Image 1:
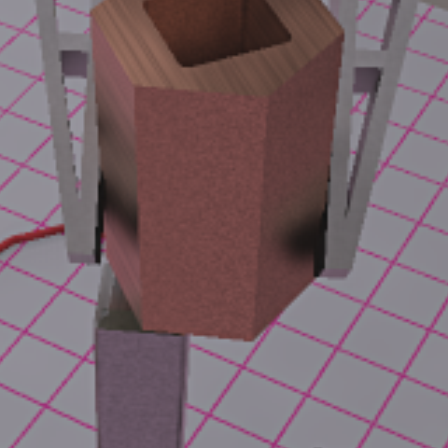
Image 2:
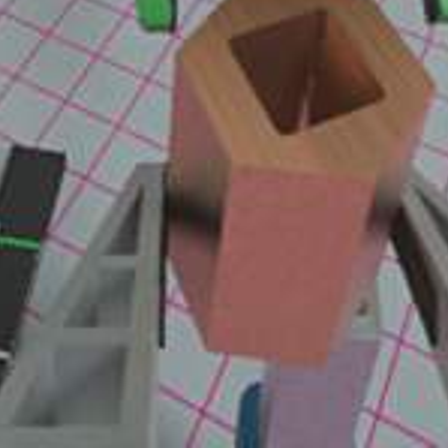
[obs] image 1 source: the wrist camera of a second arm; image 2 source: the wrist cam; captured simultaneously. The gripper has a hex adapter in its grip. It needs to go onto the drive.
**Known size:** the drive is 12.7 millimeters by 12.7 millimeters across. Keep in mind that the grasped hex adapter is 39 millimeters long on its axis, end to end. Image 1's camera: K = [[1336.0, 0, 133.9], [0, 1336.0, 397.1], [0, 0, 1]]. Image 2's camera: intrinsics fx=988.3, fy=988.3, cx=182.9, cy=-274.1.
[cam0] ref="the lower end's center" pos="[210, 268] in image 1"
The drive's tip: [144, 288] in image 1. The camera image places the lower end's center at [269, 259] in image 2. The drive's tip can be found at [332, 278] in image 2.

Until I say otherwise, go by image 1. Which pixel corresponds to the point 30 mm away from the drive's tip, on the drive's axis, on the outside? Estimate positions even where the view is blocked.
[147, 110]
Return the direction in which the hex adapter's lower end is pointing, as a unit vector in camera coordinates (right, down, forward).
[0.03, 0.62, 0.78]
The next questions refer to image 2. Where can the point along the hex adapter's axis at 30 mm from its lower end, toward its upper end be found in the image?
[295, 118]
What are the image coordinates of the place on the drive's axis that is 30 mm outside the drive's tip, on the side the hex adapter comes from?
[359, 147]
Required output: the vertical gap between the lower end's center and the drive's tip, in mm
4.4 mm
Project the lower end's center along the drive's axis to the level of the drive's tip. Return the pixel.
[266, 277]
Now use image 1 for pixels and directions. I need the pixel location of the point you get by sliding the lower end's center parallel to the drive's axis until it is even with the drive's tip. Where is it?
[208, 291]
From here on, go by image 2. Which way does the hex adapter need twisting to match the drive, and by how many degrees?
Clockwise, 26°
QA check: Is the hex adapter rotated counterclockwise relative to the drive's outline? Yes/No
Yes
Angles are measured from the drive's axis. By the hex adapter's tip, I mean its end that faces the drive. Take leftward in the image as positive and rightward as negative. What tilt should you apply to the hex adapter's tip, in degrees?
-2°
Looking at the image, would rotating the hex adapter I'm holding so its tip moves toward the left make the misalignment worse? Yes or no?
Yes
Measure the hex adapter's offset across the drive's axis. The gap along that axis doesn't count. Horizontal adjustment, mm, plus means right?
8.4 mm
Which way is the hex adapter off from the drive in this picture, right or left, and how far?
Left, 8.4 mm
